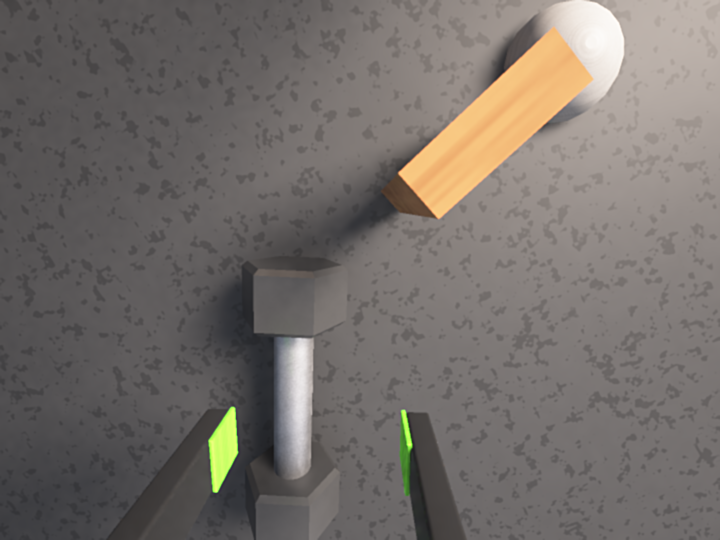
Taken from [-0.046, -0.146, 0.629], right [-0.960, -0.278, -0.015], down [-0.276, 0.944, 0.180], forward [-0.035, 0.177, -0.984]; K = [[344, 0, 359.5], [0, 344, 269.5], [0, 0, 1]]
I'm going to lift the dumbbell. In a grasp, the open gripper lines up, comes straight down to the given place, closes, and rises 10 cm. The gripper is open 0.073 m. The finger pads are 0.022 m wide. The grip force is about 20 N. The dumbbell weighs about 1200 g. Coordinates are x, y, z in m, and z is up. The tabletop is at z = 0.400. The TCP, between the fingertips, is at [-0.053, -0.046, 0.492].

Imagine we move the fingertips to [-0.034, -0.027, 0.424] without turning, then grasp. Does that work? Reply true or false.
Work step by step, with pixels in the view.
Open fingertips: [240, 380] and [352, 381]
Their height above the table: 0.024 m
Way in: clear.
The fingers overlap it by 0.016 m from their tips.
Width at the pads: 0.024 m
Once gripped, the pads press on it head-on.
Weight: about 1200 g
Center of mass: [293, 397], 0.009 m horizontally from the middle of where it's gripped
The pads can hold that.
Answer: true

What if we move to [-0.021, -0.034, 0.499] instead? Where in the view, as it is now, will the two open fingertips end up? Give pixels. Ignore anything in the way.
[152, 443] and [322, 446]

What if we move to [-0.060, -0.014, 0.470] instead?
[251, 457] and [389, 460]

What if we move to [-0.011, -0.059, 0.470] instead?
[176, 356] and [322, 358]

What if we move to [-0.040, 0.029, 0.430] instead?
[227, 462] and [338, 464]
